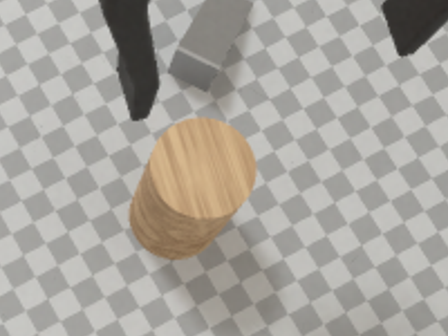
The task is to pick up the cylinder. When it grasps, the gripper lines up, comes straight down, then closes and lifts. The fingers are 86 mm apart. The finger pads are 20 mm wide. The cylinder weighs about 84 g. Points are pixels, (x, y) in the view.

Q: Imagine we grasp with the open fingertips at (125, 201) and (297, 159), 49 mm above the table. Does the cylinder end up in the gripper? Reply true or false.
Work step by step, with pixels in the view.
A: Way in: clear.
The fingers overlap it by 29 mm from their tips.
Width at the pads: 47 mm
Once gripped, the pads press on it head-on.
Weight: about 84 g
Center of mass: (187, 193), 1 mm horizontally from the middle of where it's gripped
The pads can hold that.
Answer: true
